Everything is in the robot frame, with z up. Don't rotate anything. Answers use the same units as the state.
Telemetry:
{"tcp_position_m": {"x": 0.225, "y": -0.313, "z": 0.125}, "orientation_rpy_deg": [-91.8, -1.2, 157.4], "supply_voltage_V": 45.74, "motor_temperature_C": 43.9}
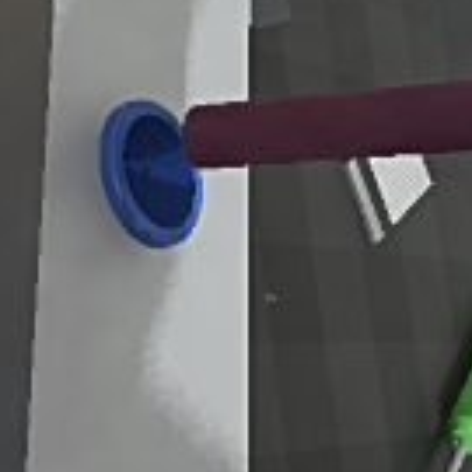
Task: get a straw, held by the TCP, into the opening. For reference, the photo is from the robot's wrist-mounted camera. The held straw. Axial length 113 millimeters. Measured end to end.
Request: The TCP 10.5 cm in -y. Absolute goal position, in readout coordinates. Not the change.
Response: {"x": 0.225, "y": -0.418, "z": 0.125}
